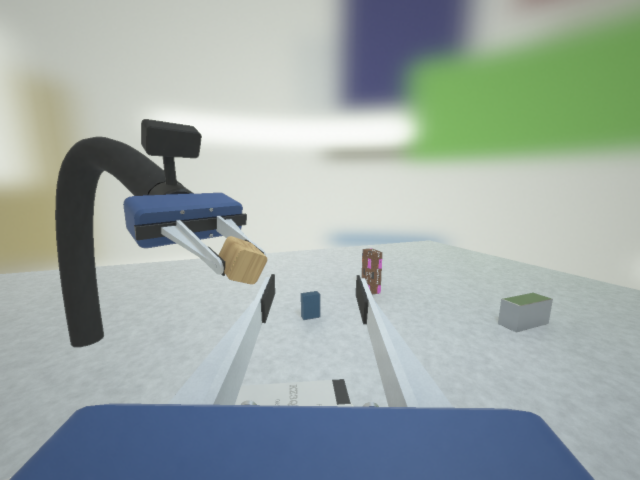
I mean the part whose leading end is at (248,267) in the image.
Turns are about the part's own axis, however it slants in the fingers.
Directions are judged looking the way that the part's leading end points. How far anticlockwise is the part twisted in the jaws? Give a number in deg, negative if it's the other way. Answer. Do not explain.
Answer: 25
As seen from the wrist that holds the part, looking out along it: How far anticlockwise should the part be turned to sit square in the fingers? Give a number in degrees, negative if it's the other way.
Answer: -25
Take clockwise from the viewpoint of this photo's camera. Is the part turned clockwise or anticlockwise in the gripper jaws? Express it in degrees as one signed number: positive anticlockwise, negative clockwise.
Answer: -25
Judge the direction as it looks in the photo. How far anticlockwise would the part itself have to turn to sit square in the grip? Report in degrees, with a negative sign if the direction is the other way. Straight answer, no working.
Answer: 25
